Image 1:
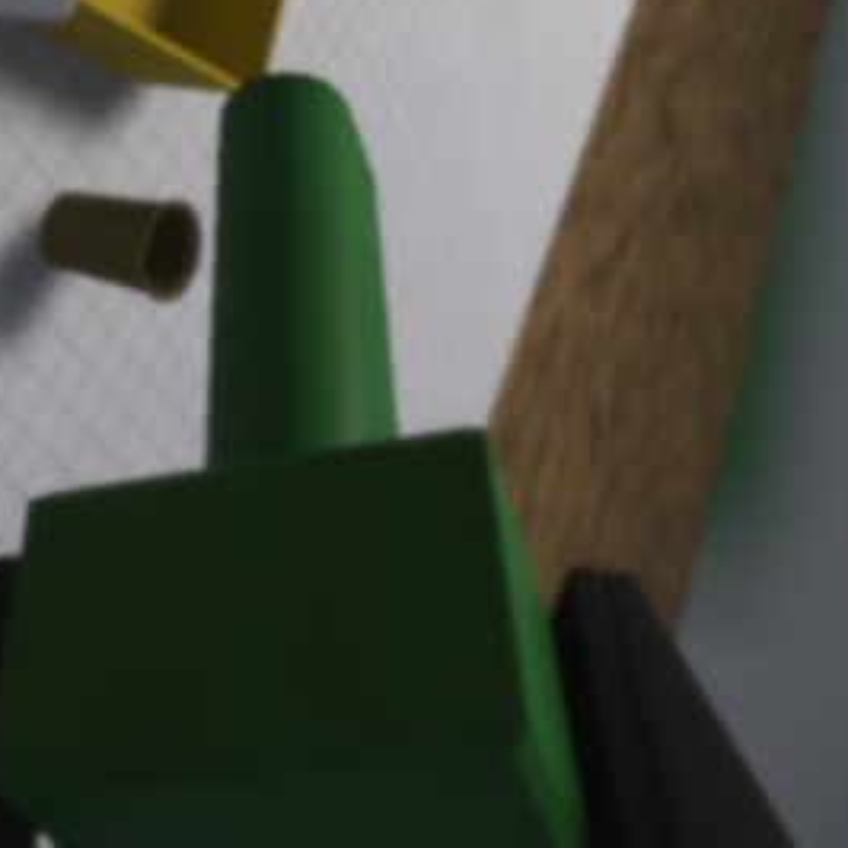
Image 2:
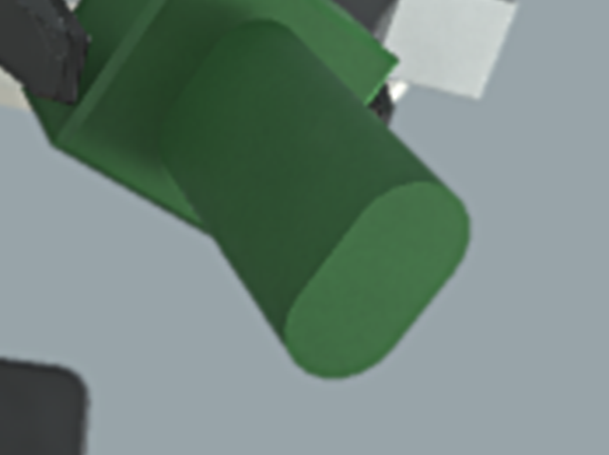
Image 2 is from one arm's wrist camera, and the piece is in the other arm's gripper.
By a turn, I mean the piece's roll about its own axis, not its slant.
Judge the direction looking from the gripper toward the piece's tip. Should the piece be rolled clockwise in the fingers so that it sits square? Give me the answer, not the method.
Yes

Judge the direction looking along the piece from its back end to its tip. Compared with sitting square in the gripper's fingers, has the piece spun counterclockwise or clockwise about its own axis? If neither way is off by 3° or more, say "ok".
Counterclockwise

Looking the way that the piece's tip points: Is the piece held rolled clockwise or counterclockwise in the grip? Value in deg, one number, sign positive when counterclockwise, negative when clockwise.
19
